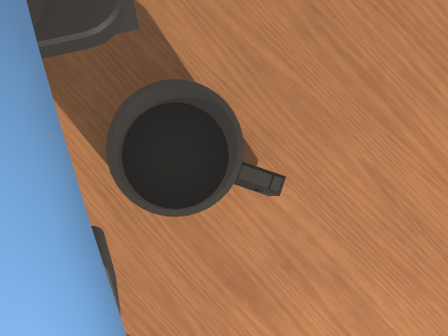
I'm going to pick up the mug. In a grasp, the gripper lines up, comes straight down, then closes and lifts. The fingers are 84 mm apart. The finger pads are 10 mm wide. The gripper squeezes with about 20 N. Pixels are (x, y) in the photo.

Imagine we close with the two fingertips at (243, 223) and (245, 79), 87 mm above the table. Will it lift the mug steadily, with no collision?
No.
